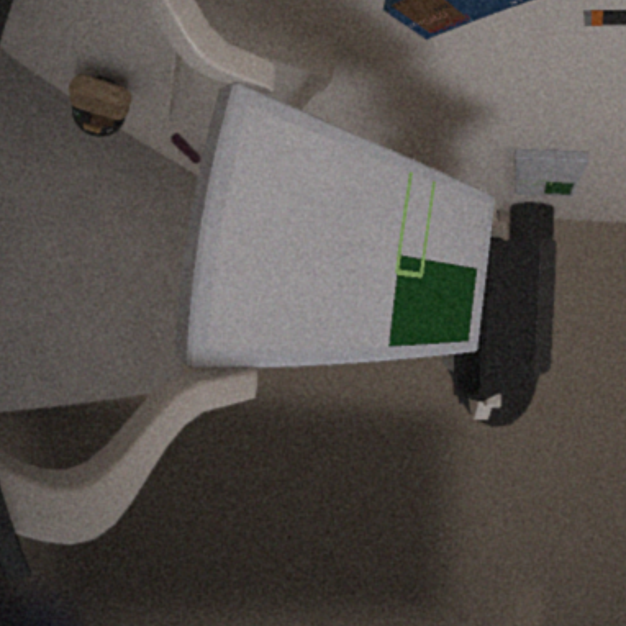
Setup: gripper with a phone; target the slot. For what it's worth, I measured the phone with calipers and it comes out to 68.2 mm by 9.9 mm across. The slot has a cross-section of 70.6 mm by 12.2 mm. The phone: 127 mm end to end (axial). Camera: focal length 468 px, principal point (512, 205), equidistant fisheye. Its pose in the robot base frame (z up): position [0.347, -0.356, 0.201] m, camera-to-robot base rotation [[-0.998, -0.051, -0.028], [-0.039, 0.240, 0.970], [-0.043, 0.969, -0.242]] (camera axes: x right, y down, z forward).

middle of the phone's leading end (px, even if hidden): (477, 272)
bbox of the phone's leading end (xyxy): [461, 197, 494, 349]
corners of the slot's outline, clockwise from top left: (462, 242), (485, 244), (479, 396), (457, 391)
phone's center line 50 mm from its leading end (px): (402, 260)
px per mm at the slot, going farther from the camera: 1.8
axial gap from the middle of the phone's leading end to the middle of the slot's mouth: 6.0 mm
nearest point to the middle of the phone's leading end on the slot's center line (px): (463, 322)
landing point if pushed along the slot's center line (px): (484, 271)
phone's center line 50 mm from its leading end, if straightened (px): (400, 275)
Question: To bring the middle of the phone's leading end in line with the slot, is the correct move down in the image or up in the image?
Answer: down
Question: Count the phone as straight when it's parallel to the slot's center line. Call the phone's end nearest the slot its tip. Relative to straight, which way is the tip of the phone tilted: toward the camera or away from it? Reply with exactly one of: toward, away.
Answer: away
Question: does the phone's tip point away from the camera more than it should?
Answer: yes
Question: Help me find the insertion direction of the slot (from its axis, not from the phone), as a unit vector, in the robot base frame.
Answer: [-0.50, 0.86, -0.14]
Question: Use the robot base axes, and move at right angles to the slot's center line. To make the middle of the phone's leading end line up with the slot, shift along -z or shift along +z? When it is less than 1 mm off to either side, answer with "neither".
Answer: +z
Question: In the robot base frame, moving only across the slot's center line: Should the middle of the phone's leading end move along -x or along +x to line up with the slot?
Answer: +x
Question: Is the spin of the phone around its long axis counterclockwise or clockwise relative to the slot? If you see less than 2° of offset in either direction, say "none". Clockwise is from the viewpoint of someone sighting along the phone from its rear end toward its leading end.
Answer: none
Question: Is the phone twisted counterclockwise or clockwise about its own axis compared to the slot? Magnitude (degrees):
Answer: clockwise, 1.3°
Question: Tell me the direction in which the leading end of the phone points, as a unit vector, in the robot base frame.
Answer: [-0.49, 0.87, -0.03]
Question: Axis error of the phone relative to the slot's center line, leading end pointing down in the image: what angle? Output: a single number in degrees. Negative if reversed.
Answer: 6.0
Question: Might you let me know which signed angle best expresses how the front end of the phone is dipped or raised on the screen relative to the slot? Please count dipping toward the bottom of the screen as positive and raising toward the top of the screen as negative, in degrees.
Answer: +6.0°
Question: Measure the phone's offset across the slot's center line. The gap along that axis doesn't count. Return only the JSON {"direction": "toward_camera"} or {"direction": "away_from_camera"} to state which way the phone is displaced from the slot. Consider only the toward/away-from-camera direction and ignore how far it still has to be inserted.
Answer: {"direction": "toward_camera"}
